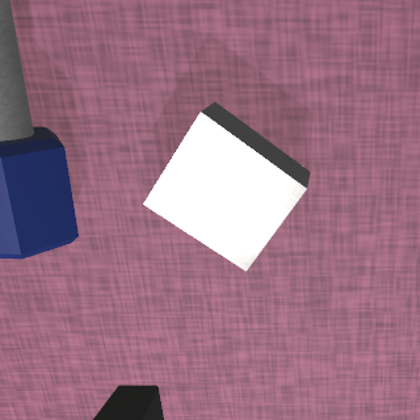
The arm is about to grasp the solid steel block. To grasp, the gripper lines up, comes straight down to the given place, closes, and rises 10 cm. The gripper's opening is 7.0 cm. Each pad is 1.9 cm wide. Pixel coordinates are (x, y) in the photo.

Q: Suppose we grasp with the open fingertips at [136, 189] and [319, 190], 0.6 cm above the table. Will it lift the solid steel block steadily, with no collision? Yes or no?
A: Yes
